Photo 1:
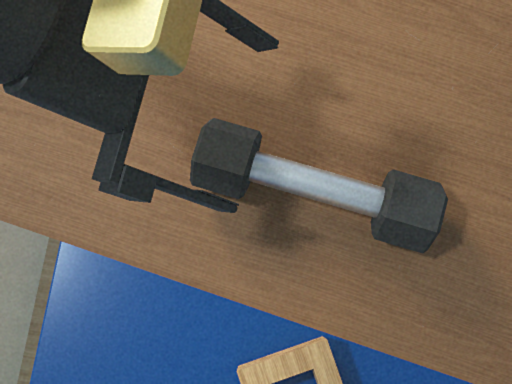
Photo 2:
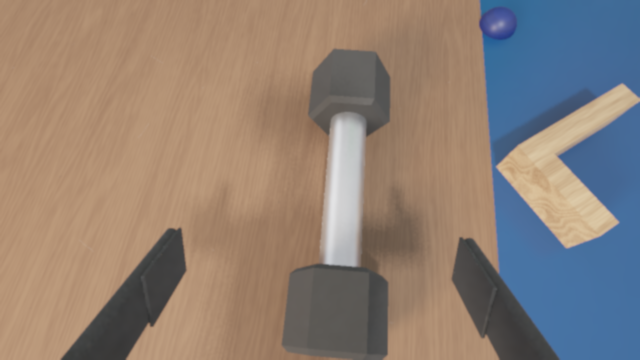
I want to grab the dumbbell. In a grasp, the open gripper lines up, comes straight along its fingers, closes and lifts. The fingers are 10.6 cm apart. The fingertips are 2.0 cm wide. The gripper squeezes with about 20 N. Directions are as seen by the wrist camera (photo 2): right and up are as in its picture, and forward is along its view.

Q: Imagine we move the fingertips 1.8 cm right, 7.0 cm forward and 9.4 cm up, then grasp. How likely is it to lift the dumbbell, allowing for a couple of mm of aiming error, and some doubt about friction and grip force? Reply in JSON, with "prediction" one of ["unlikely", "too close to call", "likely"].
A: {"prediction": "unlikely"}

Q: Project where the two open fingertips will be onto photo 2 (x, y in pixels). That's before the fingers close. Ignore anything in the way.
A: (260, 65) and (442, 71)

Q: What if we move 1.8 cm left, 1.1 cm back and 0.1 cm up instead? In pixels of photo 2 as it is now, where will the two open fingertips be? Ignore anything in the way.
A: (124, 251) and (415, 261)

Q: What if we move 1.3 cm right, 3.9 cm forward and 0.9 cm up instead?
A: (240, 217) and (453, 224)
